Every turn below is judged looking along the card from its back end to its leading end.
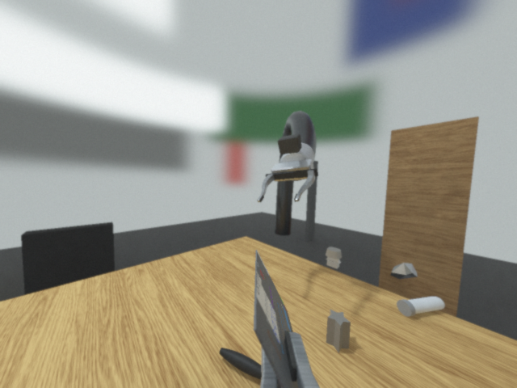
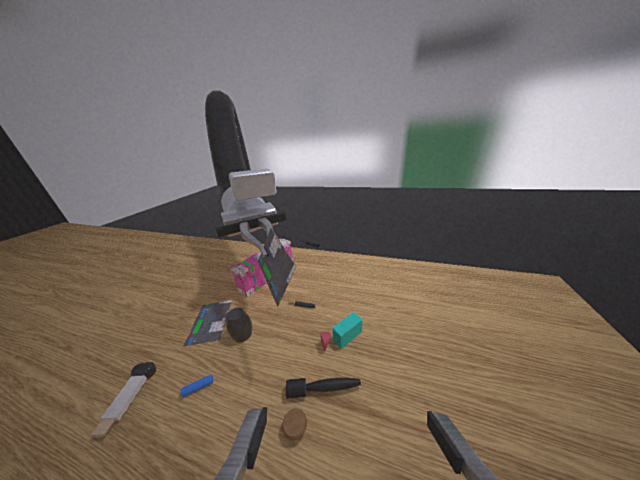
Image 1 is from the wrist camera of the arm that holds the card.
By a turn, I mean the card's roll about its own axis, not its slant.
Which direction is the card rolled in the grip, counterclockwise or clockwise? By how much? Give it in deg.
counterclockwise, 29°
